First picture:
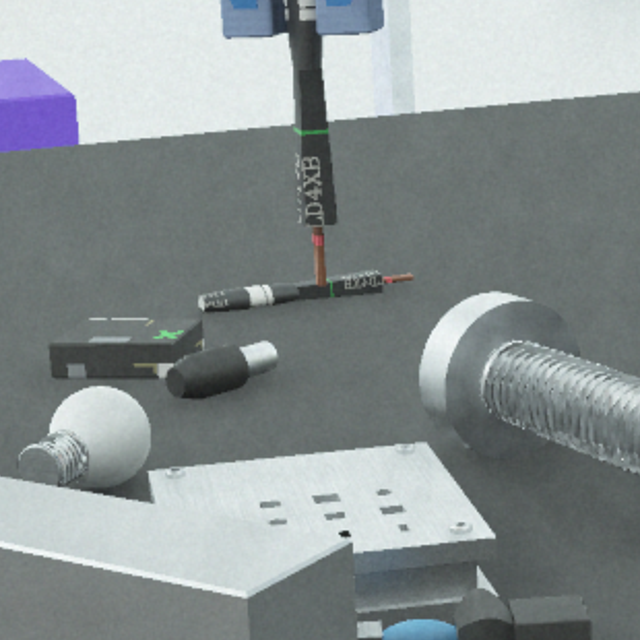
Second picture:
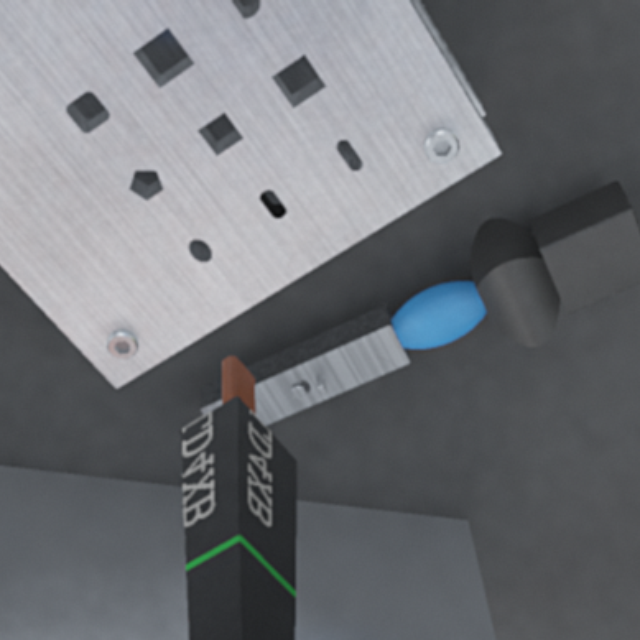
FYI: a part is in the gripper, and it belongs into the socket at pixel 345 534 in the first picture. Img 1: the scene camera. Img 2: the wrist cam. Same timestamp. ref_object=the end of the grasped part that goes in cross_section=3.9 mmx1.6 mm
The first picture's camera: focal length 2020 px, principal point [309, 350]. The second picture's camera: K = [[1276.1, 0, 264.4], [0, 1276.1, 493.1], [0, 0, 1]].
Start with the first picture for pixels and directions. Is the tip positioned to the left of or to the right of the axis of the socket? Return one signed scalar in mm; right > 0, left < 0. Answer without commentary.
-2

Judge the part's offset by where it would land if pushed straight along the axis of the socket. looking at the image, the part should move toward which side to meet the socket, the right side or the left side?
the right side

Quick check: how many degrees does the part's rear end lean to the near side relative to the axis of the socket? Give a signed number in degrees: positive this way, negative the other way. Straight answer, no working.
-1

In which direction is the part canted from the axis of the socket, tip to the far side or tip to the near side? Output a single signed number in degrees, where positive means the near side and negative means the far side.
1

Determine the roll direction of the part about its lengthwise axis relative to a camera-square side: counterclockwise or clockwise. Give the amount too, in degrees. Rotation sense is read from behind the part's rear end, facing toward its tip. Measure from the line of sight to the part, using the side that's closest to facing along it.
Can't tell exactly from this view: somewhere between 10° clockwise and 36° counterclockwise. I'd look again from closer, or from another side.

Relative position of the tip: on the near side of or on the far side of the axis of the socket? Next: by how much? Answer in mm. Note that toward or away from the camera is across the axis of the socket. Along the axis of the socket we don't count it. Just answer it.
Far side, 8 mm

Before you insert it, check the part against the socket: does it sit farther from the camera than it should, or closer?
Farther
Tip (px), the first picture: [321, 284]
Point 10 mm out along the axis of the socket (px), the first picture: [342, 484]
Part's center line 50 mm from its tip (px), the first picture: [304, 16]
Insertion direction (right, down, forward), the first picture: [0.06, 0.97, 0.24]
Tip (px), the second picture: [238, 371]
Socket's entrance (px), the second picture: [273, 204]
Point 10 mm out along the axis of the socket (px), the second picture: [276, 242]
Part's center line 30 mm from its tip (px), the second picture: [241, 589]
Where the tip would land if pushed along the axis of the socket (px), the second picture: [233, 155]
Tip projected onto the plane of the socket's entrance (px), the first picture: [336, 521]

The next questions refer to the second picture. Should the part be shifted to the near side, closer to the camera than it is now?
No
